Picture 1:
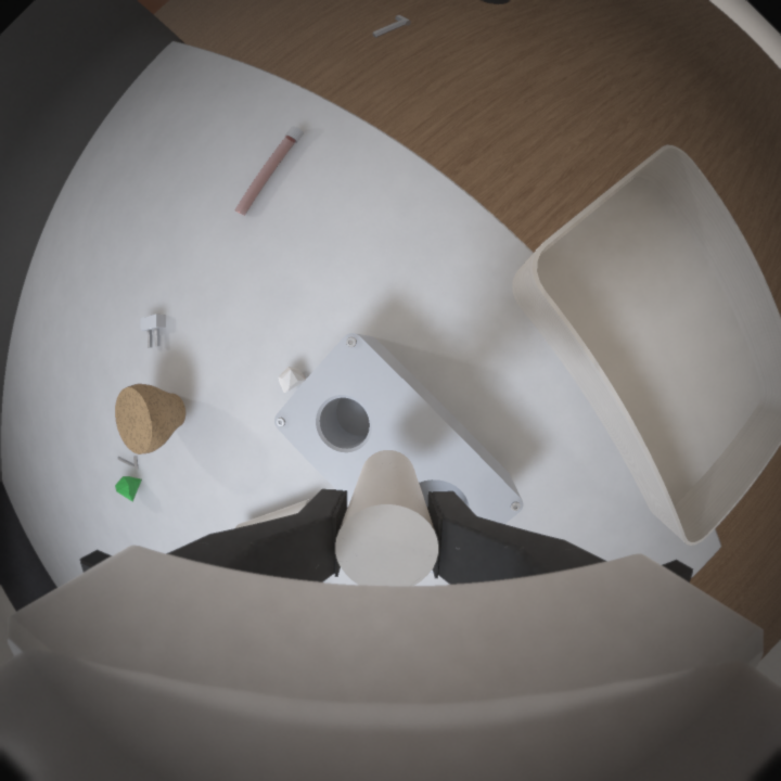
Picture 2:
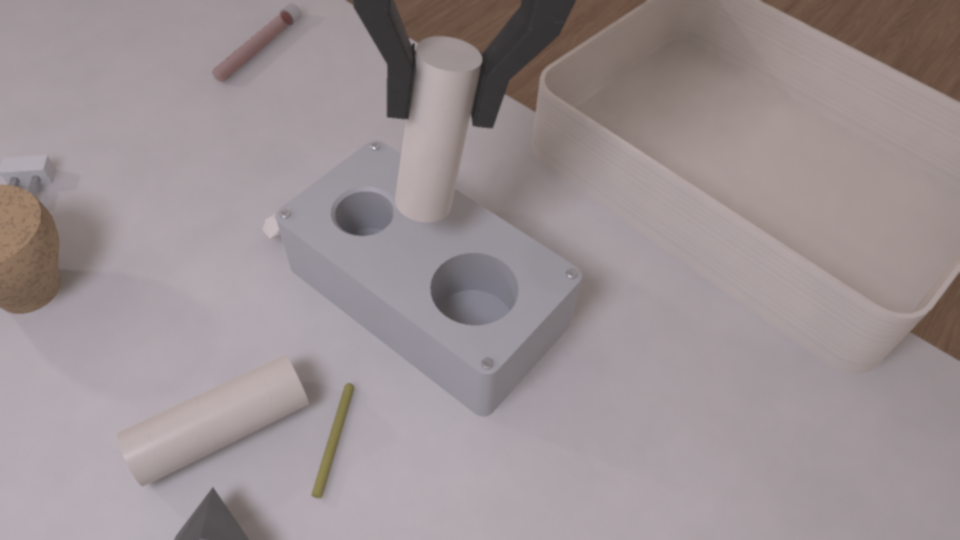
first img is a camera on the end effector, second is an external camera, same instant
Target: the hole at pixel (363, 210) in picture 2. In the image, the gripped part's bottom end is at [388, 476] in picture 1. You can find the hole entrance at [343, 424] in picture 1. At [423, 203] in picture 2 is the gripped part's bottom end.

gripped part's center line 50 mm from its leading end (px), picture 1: [387, 511]
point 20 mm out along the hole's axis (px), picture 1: [331, 432]
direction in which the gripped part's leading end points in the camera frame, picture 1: [0.00, 0.01, 1.00]
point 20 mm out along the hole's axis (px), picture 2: [360, 184]
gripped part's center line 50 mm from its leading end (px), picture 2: [438, 116]
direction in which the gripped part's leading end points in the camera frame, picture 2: [-0.19, 0.69, 0.70]
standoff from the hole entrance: 26.2 mm
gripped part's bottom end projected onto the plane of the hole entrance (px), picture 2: [424, 237]
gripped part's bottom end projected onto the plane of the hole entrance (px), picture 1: [395, 459]
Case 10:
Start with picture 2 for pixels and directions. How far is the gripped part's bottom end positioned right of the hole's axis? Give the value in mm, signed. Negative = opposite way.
29.6
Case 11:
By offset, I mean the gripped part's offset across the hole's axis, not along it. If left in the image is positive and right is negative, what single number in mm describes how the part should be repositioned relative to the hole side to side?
+29.6 mm
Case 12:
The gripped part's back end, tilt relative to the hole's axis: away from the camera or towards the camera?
away
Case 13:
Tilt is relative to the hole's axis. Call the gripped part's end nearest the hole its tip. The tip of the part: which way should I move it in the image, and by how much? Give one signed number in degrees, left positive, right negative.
-10°
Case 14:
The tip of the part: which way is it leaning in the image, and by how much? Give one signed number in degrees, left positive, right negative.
10°
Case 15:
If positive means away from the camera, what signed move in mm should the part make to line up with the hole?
+21.2 mm
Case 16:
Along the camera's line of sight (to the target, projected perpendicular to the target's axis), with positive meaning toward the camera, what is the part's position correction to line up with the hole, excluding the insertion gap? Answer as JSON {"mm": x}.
{"mm": -21.2}
